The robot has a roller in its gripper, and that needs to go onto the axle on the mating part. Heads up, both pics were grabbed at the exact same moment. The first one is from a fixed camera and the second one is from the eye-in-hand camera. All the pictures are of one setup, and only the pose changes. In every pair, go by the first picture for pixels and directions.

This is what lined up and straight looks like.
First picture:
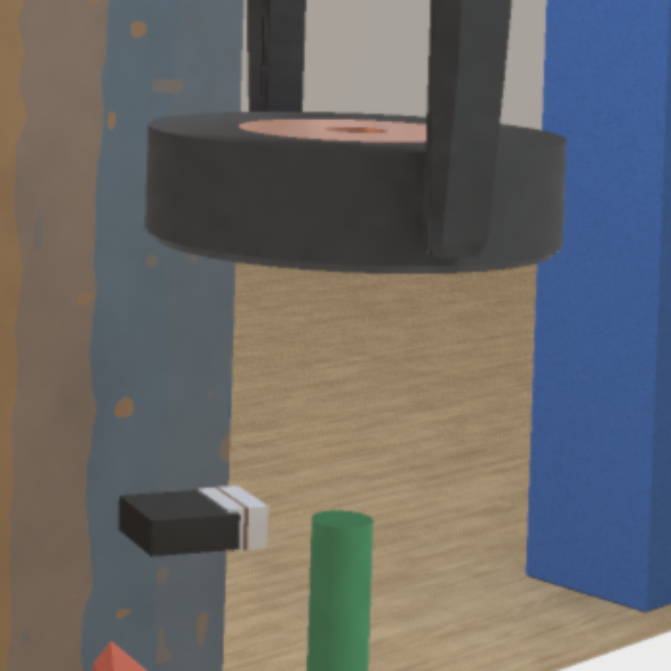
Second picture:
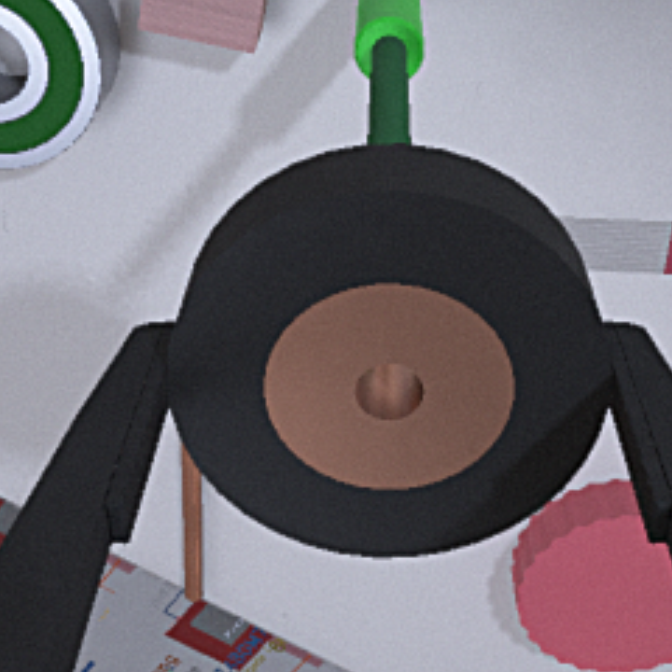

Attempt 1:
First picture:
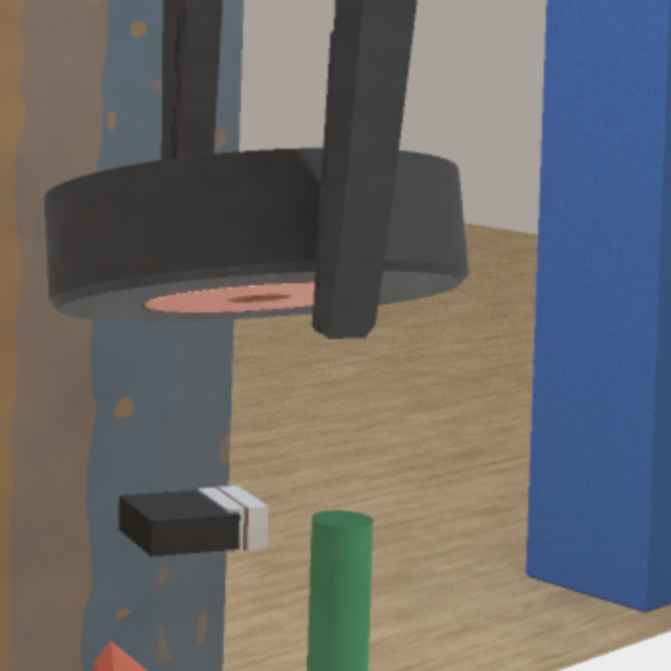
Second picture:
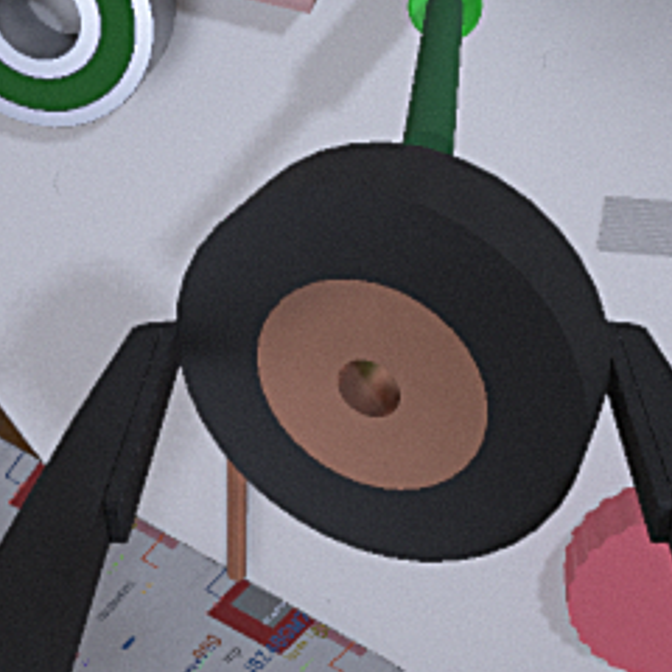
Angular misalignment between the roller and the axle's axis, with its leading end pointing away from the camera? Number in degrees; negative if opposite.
-16
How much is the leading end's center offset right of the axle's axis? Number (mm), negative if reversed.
-8.4
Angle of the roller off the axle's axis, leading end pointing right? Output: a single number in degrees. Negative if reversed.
6
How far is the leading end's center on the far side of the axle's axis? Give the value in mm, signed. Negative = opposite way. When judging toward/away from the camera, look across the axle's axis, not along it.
-2.9
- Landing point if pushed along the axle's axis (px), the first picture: [252, 522]

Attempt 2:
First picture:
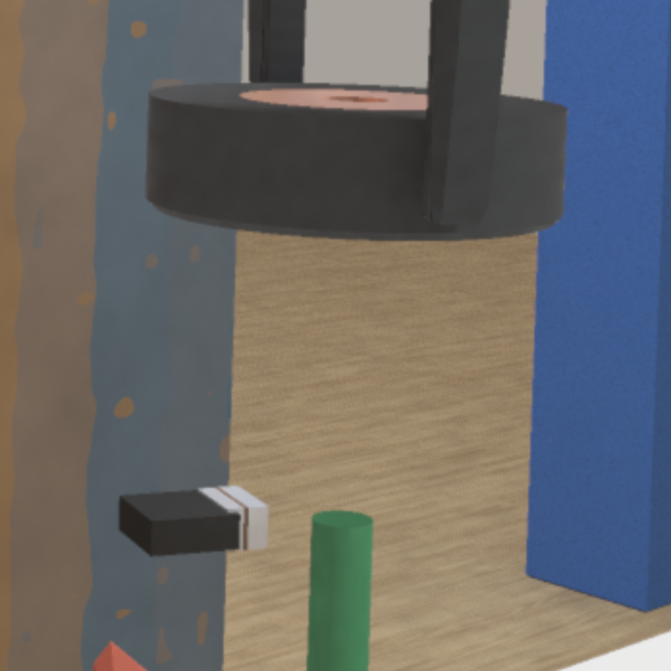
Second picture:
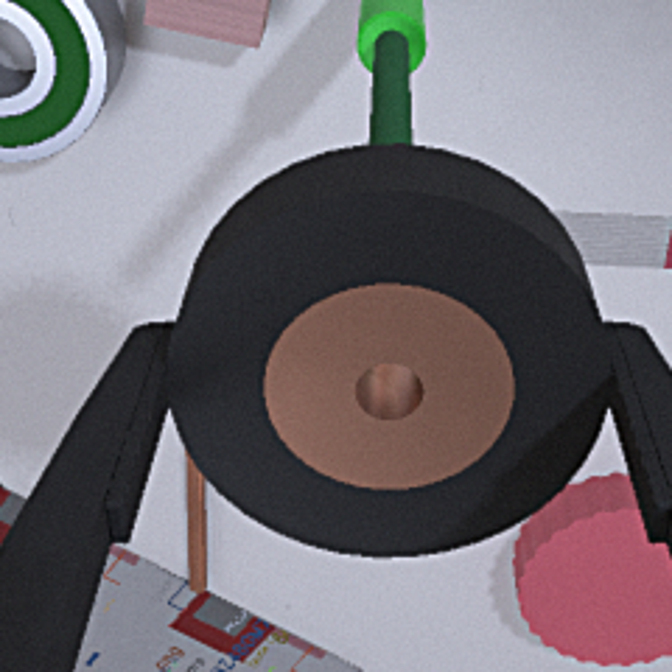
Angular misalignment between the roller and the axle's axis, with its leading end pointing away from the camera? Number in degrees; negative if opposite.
0
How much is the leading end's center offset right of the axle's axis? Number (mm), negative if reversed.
0.0
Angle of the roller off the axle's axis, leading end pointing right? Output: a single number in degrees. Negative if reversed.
0
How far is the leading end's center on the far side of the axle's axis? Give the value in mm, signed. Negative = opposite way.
0.0
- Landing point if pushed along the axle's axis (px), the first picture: [342, 518]

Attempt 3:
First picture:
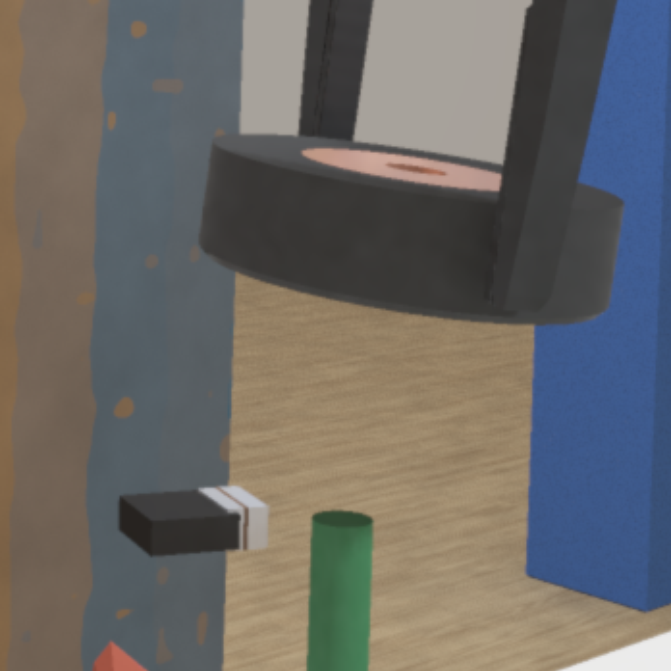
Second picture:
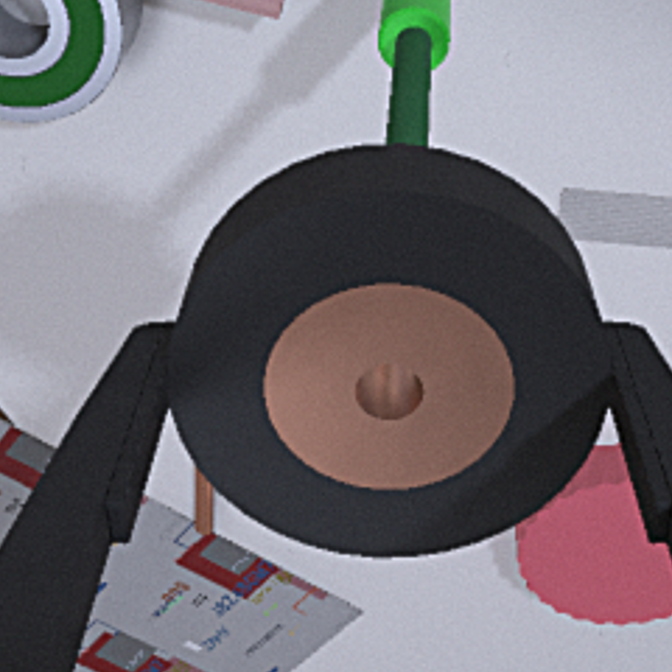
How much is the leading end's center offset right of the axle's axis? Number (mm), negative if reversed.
4.7
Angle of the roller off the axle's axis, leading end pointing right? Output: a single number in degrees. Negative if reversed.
-6
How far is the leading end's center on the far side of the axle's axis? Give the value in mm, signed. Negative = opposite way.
2.5
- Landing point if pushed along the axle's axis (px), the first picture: [392, 514]

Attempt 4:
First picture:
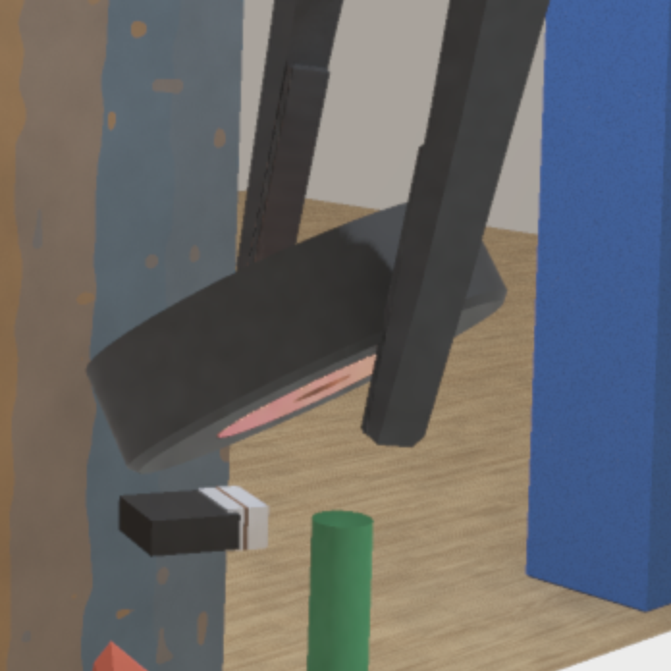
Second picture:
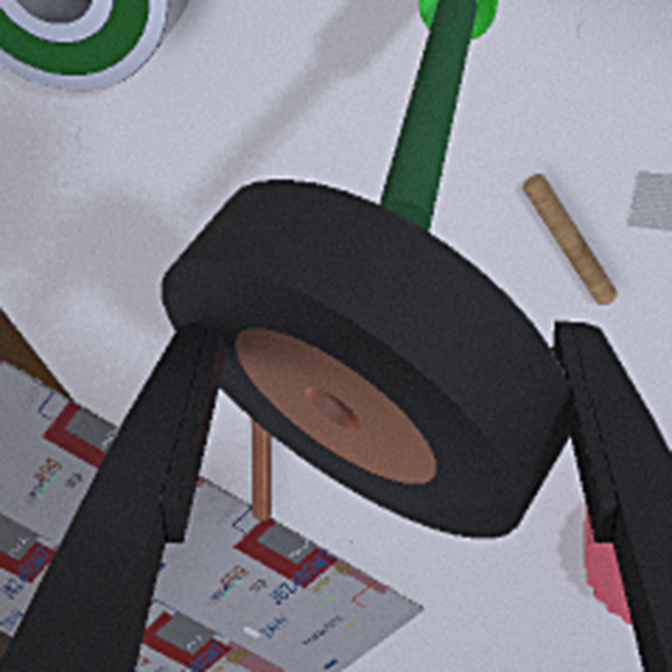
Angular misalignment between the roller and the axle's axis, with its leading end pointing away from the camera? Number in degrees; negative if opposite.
-17
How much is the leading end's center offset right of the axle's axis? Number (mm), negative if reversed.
-2.3
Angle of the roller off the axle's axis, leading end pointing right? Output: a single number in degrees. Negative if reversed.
27
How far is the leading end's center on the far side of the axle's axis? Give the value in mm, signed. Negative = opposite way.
-2.0
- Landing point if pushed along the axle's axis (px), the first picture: [317, 523]

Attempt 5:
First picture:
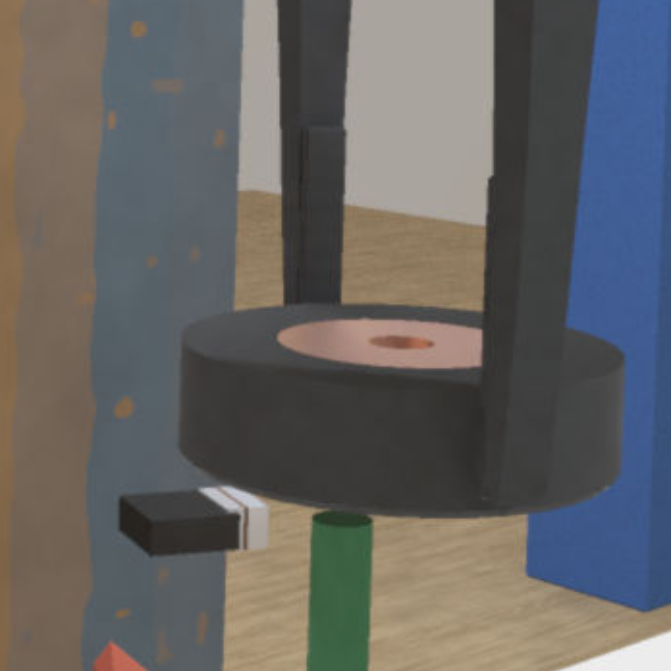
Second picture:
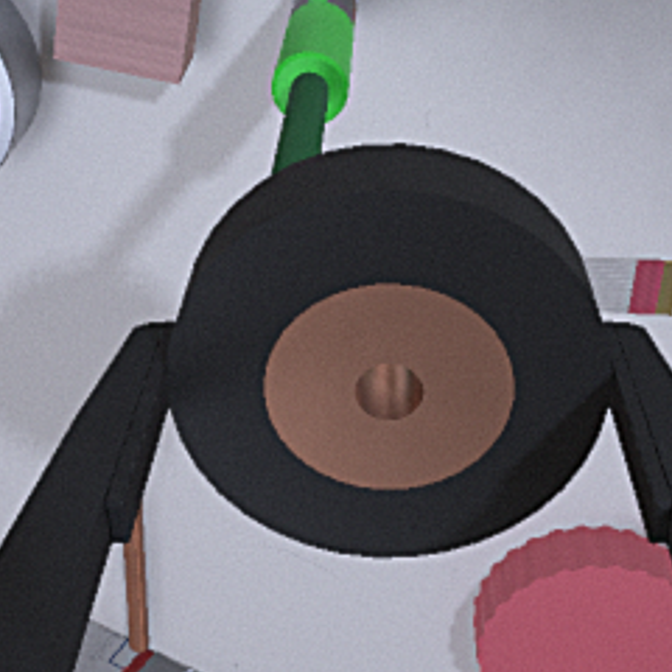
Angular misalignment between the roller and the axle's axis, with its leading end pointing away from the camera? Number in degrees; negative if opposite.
0
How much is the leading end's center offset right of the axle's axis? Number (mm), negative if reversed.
4.7
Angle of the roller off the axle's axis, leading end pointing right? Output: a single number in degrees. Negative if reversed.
0
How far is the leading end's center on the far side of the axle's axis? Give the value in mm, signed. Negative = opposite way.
-10.8
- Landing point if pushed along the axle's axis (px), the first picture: [393, 555]
